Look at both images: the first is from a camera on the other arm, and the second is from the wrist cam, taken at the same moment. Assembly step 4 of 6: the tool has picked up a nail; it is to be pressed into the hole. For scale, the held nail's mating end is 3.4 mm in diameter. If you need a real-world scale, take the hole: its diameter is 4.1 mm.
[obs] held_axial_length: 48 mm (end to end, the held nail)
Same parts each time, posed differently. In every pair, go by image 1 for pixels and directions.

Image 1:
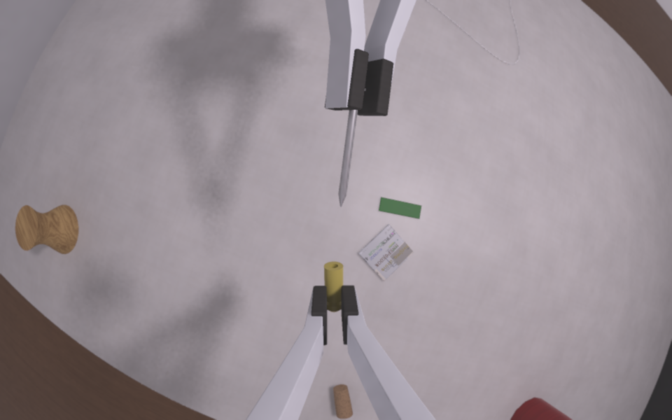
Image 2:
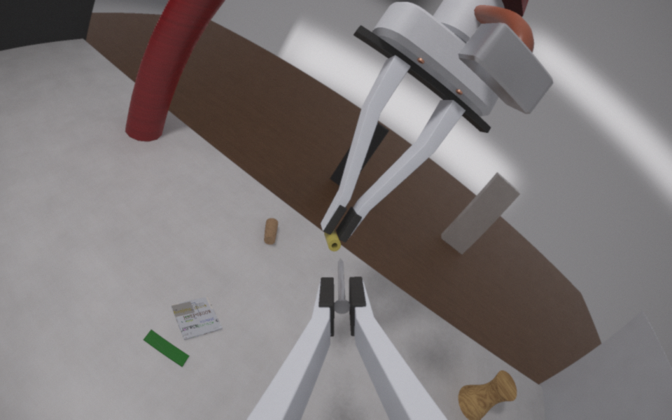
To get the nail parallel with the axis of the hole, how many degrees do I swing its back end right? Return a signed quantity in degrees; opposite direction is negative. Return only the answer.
-7.6
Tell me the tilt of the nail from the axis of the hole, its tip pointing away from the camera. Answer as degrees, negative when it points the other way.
-5.0
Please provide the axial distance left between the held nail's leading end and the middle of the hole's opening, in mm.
28

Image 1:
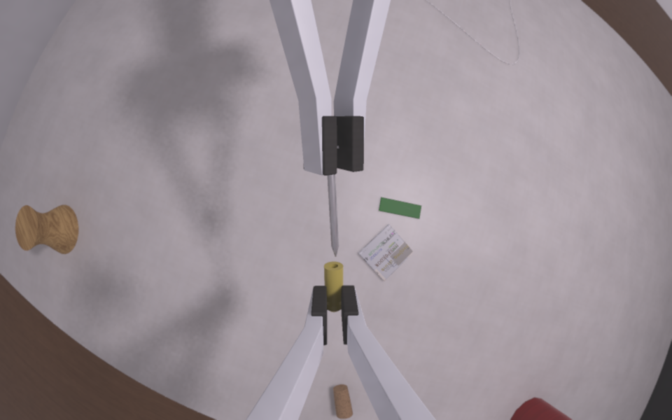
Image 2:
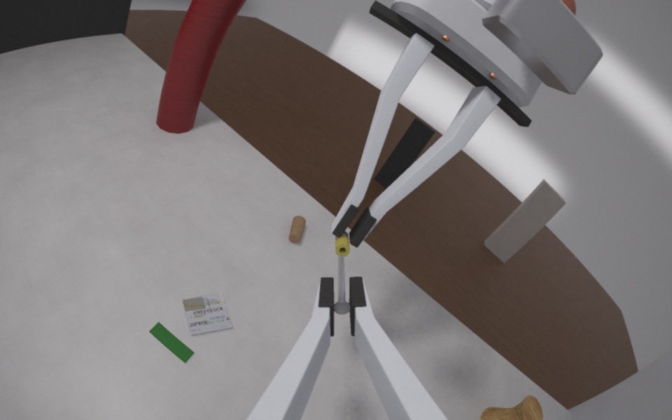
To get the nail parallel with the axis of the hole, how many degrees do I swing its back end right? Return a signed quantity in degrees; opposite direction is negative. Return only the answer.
2.5
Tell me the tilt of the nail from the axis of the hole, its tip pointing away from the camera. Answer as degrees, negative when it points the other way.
-4.3
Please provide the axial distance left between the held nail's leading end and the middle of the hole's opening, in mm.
4
